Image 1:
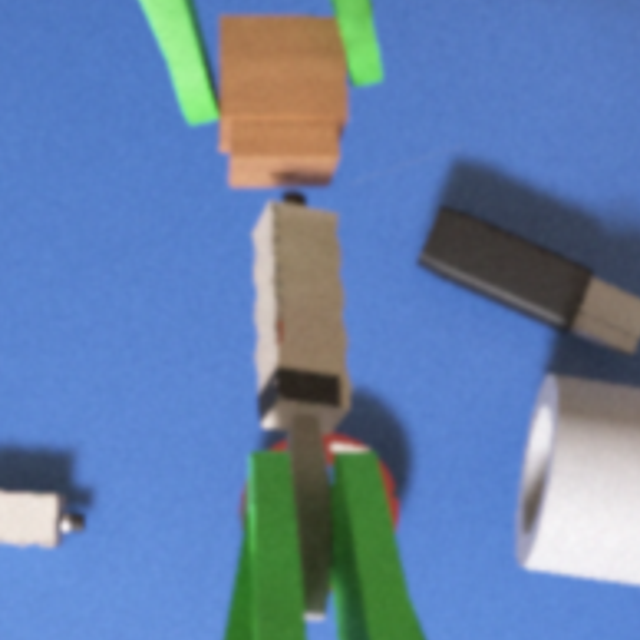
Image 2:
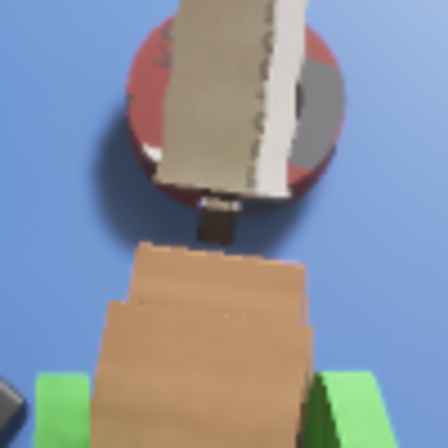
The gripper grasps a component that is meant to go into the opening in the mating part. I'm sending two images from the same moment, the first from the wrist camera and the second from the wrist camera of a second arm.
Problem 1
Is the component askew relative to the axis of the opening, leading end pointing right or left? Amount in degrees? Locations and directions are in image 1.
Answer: Left, 1 degree
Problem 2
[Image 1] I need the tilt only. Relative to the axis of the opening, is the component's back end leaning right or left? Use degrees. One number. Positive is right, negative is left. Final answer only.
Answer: +1
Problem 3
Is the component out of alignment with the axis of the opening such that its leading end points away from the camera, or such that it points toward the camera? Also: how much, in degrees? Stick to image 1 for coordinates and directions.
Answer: Away, 23 degrees
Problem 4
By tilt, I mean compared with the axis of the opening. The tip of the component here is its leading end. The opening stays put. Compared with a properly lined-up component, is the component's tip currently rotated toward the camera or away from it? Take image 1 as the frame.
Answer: The tip is rotated 23° away from the camera.
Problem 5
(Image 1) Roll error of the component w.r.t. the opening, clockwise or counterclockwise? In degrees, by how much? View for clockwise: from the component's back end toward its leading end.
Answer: Hard to tell from this view: probably between 34 degrees clockwise and 25 degrees counterclockwise. I'd look again from closer, or from another side.
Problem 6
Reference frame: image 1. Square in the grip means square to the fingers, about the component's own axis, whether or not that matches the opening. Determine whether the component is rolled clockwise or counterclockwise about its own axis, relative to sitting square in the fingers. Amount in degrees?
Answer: Unclear from this view: somewhere between 51 degrees clockwise and 8 degrees counterclockwise. I'd look again from closer, or from another side.
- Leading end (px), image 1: (294, 195)
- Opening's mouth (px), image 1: (282, 174)
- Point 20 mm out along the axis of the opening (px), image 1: (285, 296)
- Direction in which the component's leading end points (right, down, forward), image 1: [0.00, -0.87, 0.50]
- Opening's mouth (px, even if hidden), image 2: (226, 277)
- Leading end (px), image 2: (215, 243)
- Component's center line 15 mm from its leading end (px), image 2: (232, 99)
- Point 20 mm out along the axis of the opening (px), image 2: (254, 102)
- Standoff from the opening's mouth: 3.5 mm
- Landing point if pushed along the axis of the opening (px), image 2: (209, 275)
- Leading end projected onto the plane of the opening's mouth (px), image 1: (293, 174)
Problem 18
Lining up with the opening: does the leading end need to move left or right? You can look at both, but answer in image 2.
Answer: Right
